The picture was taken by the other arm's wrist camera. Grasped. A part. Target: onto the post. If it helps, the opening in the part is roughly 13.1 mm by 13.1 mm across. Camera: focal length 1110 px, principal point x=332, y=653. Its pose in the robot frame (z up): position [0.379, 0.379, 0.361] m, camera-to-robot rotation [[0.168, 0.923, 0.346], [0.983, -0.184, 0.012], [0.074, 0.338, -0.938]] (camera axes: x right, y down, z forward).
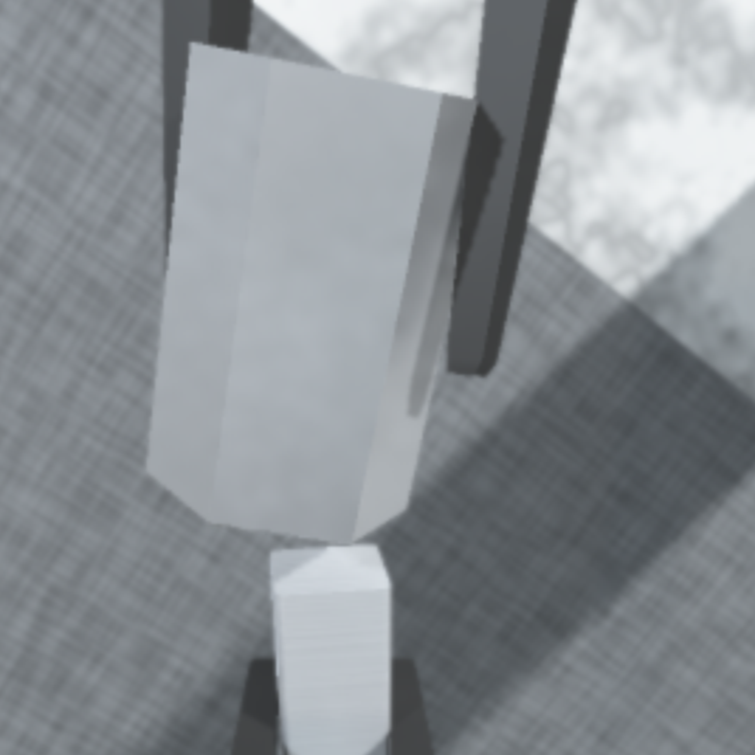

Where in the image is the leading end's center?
x=277, y=492

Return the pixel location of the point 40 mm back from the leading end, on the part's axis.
x=345, y=80

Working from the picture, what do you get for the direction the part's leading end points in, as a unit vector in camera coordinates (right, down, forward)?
[-0.18, 0.87, 0.46]

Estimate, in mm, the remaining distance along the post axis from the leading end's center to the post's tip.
10.1 mm

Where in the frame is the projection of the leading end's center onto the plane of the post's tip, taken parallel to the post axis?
x=282, y=578

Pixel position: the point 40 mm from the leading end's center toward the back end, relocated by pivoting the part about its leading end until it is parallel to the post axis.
x=257, y=73

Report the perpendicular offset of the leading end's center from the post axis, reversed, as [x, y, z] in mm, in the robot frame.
[0.4, 5.3, -2.0]

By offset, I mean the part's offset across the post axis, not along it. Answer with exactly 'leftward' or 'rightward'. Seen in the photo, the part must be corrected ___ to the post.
rightward

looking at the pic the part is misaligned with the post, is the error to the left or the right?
to the left

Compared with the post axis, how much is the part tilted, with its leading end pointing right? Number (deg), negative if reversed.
-12

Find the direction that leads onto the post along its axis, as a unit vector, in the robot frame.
[0.98, -0.13, -0.14]

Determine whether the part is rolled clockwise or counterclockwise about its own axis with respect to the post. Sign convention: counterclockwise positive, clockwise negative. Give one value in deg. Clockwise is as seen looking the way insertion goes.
-2

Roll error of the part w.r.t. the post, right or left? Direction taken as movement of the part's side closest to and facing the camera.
Left

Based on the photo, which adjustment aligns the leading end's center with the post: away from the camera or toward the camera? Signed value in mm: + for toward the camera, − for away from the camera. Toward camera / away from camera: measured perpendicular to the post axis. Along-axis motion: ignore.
-2.2

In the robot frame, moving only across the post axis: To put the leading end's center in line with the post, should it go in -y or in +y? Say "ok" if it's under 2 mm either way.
+y
